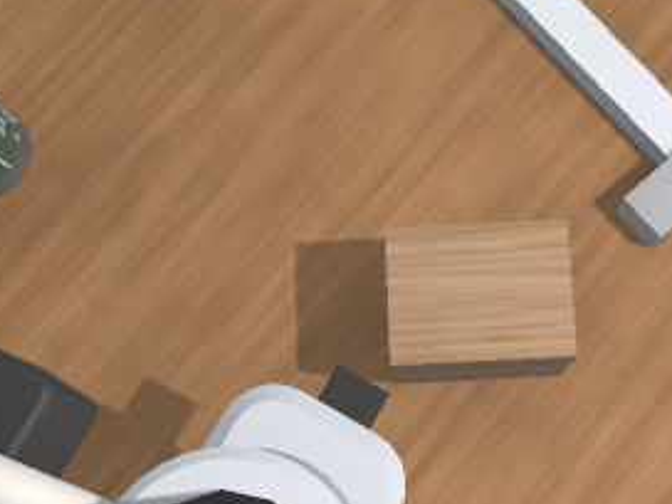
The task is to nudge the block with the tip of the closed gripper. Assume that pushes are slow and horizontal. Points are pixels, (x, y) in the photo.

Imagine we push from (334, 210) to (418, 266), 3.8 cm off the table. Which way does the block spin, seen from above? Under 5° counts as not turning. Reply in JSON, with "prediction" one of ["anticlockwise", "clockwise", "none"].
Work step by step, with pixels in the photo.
In the photo, it goes mostly right.
The center of mass is at (478, 306).
The push's line passes through the center of mass.
Pushing right, through the center of mass, slides it with almost no turn.
Answer: {"prediction": "none"}
